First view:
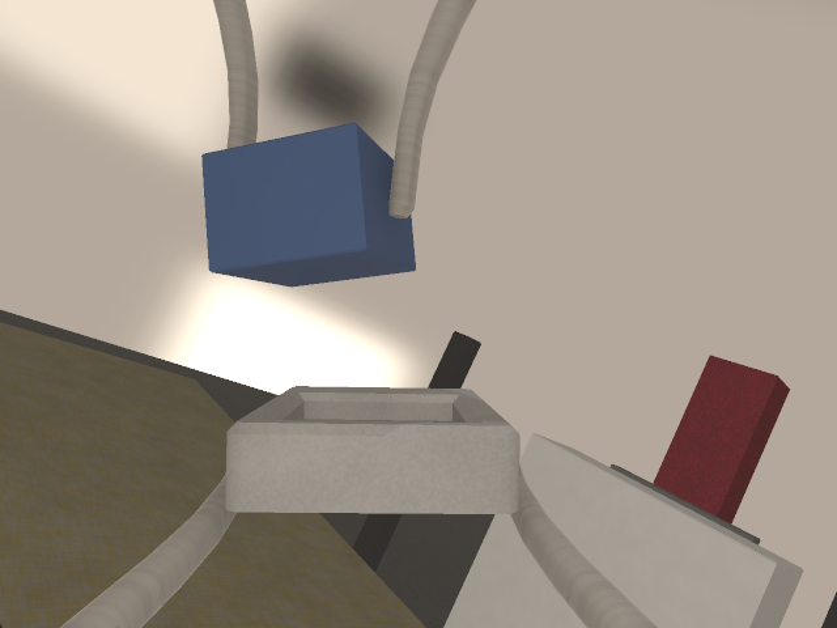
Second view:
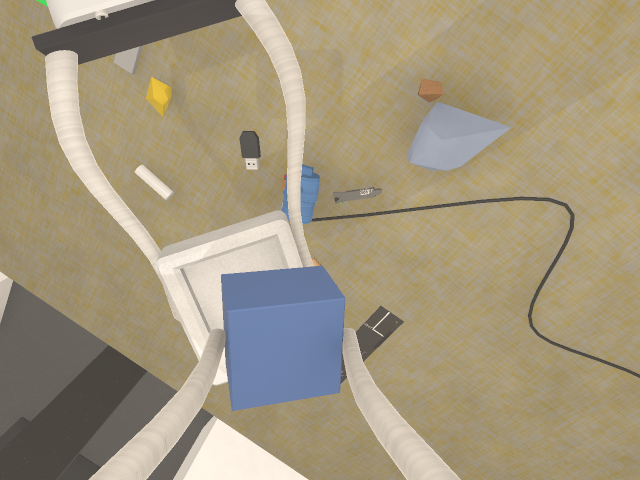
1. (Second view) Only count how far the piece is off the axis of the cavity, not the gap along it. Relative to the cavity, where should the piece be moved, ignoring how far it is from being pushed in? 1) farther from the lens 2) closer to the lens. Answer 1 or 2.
1
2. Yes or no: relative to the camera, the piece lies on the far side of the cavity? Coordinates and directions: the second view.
No
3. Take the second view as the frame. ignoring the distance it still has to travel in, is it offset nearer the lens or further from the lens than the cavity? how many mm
nearer the lens, 7.7 mm
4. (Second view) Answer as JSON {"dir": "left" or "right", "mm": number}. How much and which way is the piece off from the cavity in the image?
{"dir": "right", "mm": 10.8}
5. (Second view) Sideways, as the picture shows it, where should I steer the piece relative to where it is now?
Further left
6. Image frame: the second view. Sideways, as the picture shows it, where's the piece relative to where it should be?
Too far right
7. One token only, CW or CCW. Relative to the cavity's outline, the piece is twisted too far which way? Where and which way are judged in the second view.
CW
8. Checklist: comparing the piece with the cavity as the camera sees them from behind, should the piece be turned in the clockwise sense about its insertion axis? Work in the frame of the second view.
No
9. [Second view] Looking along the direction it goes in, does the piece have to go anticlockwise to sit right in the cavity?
Yes
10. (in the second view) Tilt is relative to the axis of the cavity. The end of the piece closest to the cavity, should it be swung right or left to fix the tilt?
It should be swung right.
